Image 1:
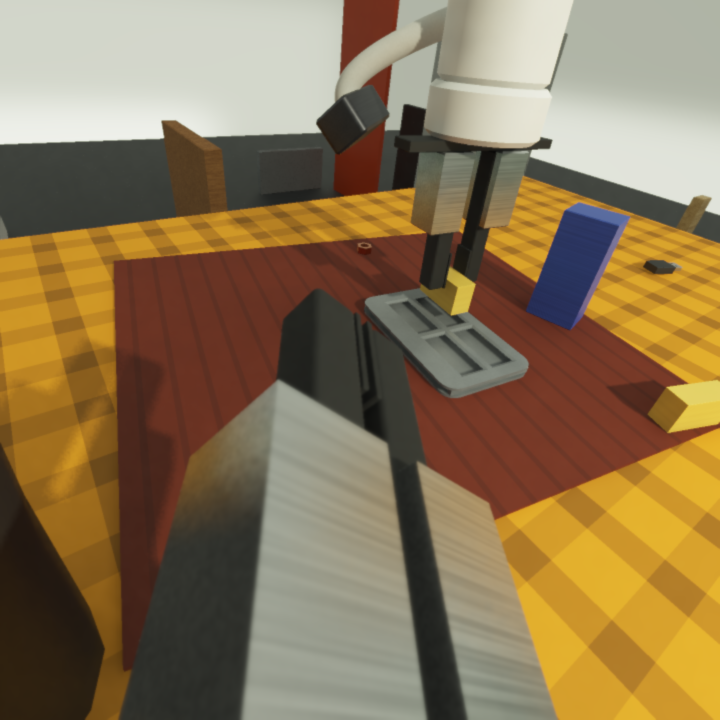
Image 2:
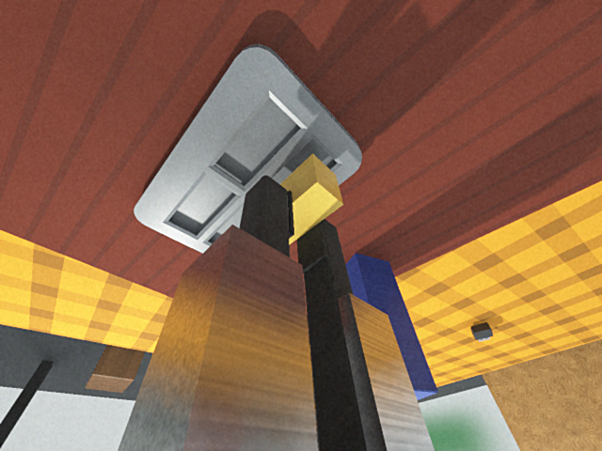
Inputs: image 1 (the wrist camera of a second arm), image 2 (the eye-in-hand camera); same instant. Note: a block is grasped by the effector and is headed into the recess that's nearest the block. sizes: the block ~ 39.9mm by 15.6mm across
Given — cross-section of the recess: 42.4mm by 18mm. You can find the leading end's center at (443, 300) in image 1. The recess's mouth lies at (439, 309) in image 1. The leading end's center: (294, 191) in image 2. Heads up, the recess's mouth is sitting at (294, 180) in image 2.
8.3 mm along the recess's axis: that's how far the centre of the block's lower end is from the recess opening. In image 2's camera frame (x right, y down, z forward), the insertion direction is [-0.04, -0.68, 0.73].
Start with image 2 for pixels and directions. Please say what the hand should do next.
It's lined up and straight, so slide it straight in.
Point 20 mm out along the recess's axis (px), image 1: (445, 286)
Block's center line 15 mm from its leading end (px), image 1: (447, 282)
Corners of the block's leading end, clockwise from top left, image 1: (419, 289), (436, 286), (467, 311), (450, 315)
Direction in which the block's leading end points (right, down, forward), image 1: [-0.09, 0.79, 0.61]
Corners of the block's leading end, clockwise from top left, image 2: (256, 206), (312, 153), (335, 174), (279, 221)
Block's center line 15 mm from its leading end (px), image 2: (294, 210)
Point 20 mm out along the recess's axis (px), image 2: (295, 204)
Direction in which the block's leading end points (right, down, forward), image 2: [-0.04, -0.68, 0.73]
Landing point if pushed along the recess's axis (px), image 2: (293, 181)
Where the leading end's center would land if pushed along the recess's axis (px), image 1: (440, 309)
